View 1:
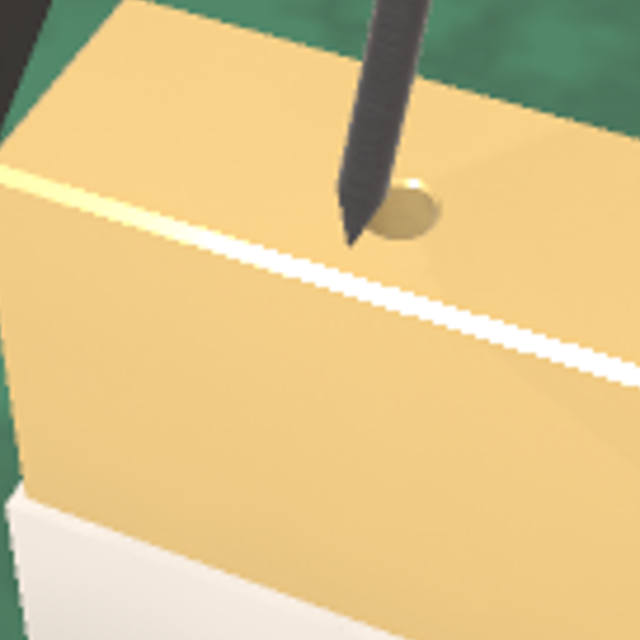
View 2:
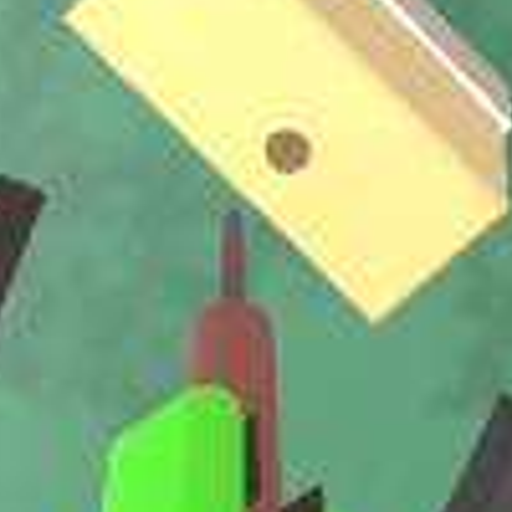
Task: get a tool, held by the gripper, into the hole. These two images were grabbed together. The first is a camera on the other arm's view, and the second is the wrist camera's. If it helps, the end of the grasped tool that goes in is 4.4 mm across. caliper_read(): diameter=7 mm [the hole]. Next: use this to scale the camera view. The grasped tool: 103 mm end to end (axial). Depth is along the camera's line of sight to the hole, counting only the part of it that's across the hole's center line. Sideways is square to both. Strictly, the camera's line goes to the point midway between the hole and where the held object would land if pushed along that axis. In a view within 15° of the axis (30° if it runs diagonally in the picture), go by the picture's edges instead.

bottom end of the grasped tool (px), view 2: (233, 208)
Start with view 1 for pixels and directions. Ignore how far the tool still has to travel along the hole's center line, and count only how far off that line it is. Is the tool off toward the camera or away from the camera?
toward the camera
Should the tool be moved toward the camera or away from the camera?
away from the camera
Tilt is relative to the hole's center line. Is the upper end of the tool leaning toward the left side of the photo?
No
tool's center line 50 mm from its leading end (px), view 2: (232, 371)
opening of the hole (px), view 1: (399, 208)
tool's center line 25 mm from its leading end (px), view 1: (397, 26)
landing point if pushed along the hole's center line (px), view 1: (351, 288)
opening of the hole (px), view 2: (287, 152)
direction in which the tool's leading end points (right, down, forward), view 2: [0.01, -0.40, 0.92]
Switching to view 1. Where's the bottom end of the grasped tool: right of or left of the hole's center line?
left
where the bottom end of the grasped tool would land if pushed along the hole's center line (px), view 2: (239, 196)
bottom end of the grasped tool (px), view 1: (350, 243)
